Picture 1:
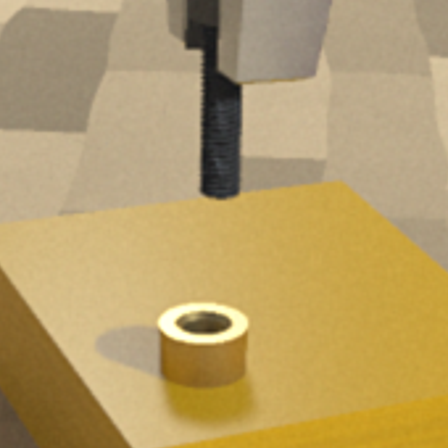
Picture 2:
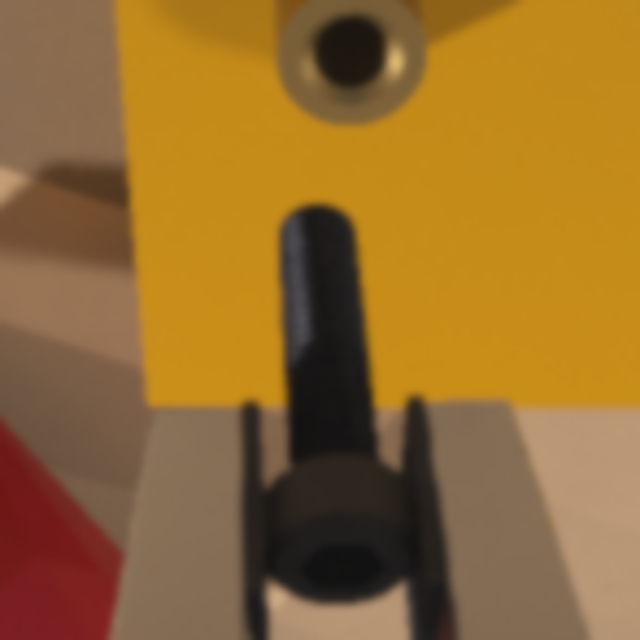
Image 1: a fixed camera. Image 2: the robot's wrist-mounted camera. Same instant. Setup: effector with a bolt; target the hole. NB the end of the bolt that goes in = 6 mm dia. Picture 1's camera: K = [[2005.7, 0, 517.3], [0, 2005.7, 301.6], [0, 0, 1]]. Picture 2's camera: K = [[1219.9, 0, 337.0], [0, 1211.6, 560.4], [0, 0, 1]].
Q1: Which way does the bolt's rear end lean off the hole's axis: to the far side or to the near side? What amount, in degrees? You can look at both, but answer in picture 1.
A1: 0.0°
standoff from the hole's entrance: 2.2 cm
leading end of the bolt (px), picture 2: (317,233)
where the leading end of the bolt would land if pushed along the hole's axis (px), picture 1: (217,334)
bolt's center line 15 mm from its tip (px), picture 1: (221,92)
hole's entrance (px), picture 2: (352,60)
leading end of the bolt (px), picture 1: (219,192)
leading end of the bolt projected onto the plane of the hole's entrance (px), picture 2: (304,63)
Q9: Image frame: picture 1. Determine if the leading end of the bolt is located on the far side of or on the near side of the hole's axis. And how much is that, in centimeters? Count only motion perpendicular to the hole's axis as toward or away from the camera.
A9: near side, 0.4 cm
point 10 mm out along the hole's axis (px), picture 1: (204,261)
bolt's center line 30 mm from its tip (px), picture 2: (341,556)
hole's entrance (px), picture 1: (203,322)
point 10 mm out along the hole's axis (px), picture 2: (360,129)
